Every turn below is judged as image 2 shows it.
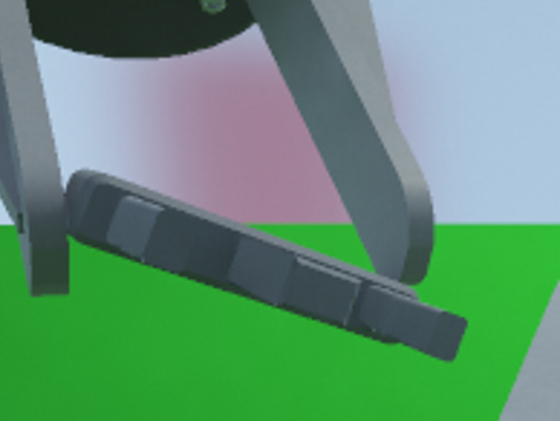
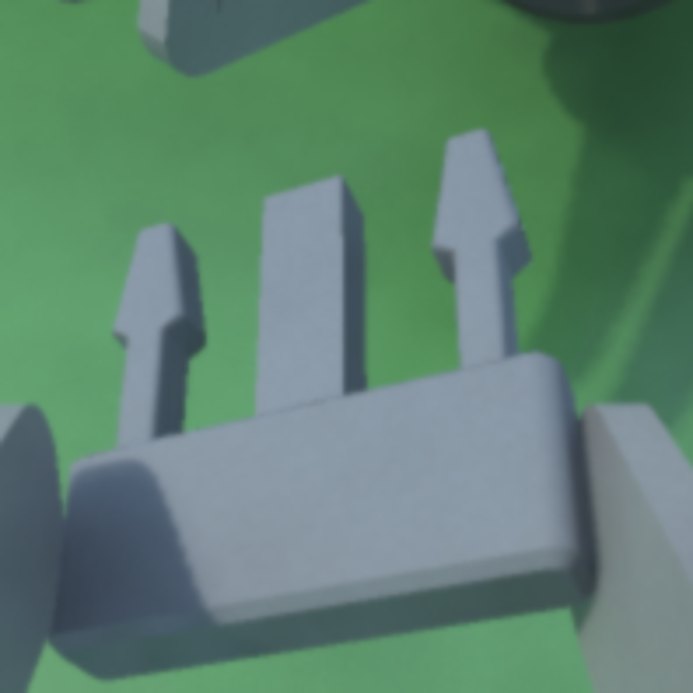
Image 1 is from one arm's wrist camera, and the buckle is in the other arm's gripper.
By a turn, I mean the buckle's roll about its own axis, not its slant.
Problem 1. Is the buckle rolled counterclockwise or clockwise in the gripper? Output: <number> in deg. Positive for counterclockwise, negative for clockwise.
22
